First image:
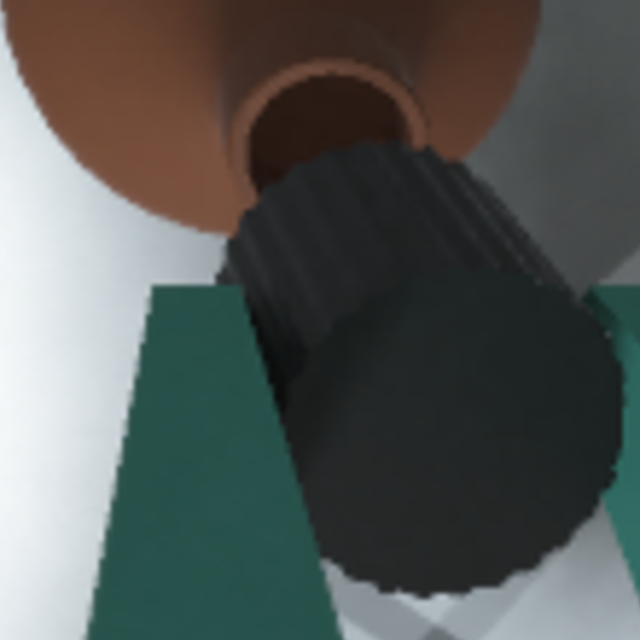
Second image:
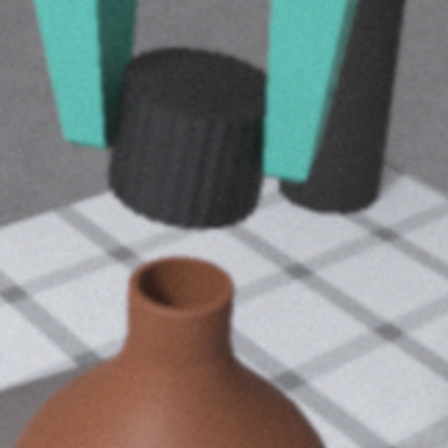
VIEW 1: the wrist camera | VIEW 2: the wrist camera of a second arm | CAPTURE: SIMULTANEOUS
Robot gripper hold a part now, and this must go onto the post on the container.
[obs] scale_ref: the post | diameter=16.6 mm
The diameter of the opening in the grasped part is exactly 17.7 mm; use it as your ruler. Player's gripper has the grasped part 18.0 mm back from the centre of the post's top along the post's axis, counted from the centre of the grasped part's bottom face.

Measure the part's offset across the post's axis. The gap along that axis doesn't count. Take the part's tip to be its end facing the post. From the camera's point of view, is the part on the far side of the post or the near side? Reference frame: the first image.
The far side
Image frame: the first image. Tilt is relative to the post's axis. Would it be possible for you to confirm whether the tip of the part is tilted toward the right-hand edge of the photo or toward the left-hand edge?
It is tilted toward the left-hand edge.
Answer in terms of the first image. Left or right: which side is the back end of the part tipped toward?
Right
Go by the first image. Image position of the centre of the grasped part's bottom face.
(369,288)
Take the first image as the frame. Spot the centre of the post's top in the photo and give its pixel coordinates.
(330,153)
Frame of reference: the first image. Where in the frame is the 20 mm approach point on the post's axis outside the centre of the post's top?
(374,280)
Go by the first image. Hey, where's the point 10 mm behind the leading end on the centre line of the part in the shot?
(414,367)
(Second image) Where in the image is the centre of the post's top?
(181,283)
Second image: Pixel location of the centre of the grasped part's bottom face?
(183,187)
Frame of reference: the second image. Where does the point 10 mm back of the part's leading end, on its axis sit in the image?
(194,128)
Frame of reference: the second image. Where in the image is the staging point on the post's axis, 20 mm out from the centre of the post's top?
(186,170)
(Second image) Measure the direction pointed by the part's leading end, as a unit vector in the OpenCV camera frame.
[-0.18, 0.84, 0.50]
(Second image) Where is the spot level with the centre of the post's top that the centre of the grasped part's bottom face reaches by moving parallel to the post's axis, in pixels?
(178,289)
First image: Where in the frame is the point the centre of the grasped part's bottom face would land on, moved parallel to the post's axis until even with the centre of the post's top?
(330,173)
